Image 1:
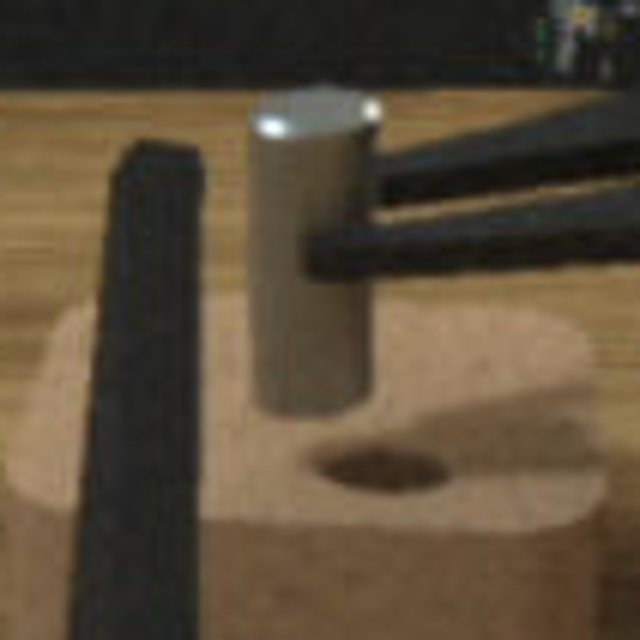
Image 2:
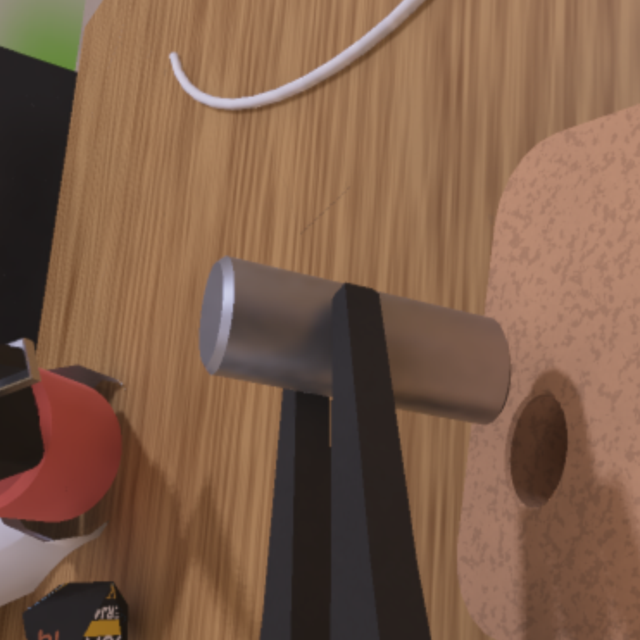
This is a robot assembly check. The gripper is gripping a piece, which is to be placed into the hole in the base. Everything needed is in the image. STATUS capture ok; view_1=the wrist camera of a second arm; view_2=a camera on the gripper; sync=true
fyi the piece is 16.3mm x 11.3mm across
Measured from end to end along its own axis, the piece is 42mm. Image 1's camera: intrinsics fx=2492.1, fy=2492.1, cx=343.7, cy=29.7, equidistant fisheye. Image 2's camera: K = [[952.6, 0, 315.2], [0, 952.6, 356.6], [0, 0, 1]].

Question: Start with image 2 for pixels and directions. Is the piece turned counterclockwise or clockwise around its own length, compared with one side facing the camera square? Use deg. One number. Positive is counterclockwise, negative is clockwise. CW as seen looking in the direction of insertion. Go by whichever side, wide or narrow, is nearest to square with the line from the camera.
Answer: +30
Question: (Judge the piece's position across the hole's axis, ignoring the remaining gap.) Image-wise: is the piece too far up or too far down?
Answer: Too far up
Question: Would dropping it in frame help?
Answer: Yes
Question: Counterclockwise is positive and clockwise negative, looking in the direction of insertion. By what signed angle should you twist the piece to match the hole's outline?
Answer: -20°
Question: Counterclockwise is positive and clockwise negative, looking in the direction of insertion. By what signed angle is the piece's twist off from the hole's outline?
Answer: +20°
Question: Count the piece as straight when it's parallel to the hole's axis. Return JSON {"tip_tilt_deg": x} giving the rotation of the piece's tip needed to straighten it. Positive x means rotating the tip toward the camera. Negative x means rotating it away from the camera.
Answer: {"tip_tilt_deg": -7}
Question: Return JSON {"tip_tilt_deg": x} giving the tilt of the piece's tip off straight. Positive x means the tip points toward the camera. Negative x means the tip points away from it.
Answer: {"tip_tilt_deg": 7}
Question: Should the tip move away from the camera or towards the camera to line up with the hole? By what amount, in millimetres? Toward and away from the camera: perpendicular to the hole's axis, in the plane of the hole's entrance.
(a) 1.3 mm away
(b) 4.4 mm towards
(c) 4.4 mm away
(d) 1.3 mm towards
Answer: d
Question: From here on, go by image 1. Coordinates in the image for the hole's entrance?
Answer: (386, 470)
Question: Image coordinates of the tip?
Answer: (312, 399)
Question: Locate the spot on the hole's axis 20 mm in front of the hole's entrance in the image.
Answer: (391, 330)
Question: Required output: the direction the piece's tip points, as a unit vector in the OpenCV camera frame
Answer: [-0.01, 0.91, 0.42]
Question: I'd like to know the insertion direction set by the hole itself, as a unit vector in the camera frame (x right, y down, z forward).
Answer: [-0.02, 0.95, 0.30]
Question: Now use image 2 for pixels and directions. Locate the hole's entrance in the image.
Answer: (534, 449)
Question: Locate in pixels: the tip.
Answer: (491, 371)
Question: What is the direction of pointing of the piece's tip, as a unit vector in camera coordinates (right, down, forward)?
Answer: [0.91, 0.18, 0.37]
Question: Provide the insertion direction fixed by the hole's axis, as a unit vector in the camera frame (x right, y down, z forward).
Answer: [0.86, 0.19, 0.48]
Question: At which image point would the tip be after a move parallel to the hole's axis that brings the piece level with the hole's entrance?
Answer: (542, 383)
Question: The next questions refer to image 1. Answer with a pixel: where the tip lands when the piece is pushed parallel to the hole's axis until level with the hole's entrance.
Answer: (310, 466)
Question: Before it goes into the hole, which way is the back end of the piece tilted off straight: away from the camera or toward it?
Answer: The back end is tilted 7° toward the camera.
